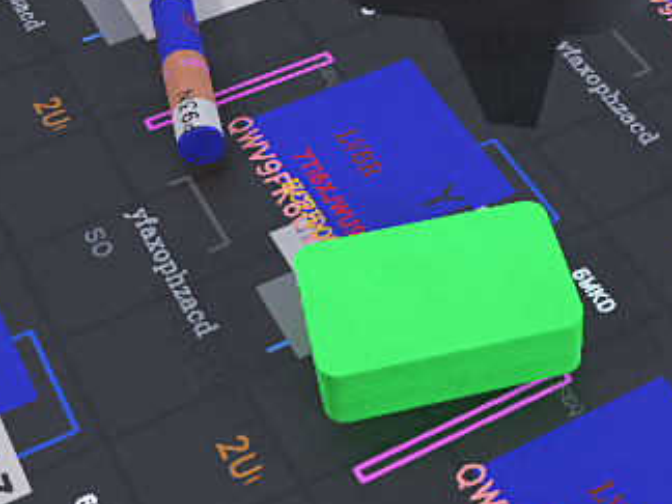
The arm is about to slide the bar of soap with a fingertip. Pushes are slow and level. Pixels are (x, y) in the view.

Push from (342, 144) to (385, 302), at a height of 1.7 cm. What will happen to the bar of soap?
It slides, and turns counterclockwise by about 30° (seen from above).
